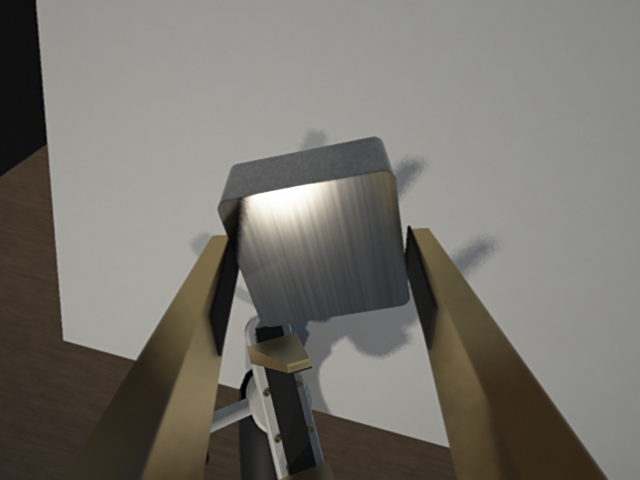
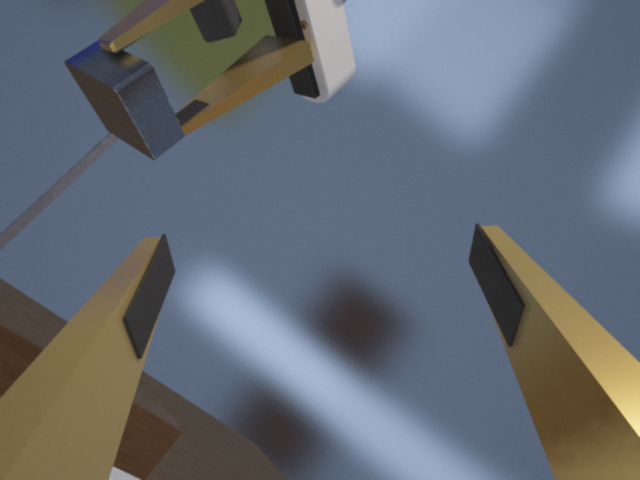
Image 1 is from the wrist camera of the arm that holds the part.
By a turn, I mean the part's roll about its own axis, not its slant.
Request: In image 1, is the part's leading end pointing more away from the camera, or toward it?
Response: Away
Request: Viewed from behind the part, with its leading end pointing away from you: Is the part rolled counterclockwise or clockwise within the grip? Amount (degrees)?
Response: Counterclockwise, 10°
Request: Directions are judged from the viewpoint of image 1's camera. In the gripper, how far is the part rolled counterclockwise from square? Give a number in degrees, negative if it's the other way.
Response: 10
